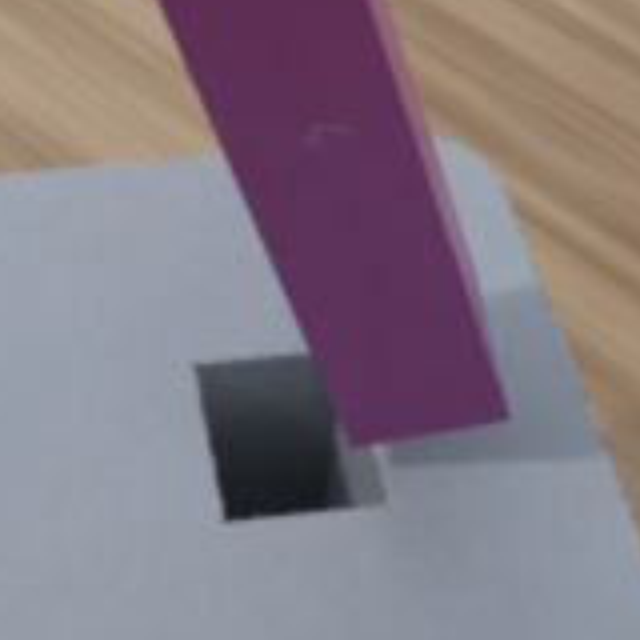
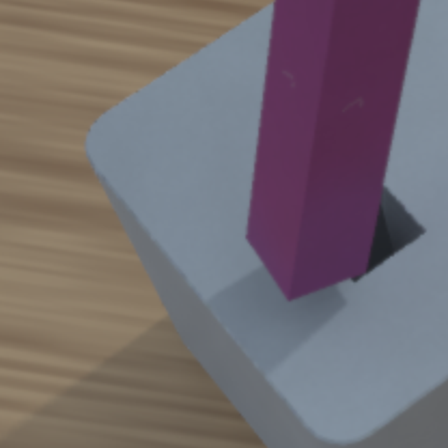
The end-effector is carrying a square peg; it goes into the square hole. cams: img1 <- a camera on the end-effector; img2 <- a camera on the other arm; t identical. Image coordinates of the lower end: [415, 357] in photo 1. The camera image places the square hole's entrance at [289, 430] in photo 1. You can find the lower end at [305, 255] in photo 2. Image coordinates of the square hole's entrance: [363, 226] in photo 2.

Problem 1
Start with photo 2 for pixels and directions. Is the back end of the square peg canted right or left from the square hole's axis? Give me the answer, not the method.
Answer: Right

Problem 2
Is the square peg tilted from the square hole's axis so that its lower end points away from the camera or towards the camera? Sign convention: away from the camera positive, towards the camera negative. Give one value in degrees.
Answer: -7.0

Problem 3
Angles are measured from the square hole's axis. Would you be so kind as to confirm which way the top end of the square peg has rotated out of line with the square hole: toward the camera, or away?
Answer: Away

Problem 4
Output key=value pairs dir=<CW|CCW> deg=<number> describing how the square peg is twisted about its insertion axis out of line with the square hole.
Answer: dir=CW deg=6.1

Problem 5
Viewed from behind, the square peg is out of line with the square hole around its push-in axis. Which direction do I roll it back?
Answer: Counterclockwise

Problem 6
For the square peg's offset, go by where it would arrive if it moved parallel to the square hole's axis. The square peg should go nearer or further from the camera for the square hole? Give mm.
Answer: Further, 3.8 mm.

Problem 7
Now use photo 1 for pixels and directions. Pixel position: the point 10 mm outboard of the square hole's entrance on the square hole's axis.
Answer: [300, 330]

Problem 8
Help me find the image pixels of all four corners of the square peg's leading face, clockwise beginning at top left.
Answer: [328, 300], [476, 271], [511, 420], [351, 449]

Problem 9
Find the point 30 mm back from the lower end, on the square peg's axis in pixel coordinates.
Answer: [299, 50]

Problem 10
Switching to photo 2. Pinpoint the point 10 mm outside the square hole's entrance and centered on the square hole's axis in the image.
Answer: [350, 182]

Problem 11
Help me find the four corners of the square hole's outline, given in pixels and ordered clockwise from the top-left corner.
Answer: [301, 221], [372, 172], [425, 231], [353, 282]

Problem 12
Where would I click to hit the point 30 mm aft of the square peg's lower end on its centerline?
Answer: [336, 64]

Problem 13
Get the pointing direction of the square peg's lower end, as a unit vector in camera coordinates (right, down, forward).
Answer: [-0.22, 0.58, 0.78]

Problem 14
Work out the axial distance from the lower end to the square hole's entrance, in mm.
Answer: 4.4 mm

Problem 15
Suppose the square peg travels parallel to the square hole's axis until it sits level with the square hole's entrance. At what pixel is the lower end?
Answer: [312, 273]

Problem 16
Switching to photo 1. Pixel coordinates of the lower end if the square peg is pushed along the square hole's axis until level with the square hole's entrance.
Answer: [408, 400]

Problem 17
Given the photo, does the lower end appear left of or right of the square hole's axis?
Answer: Right

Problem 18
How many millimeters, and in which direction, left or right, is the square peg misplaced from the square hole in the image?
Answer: 6.9 mm, right
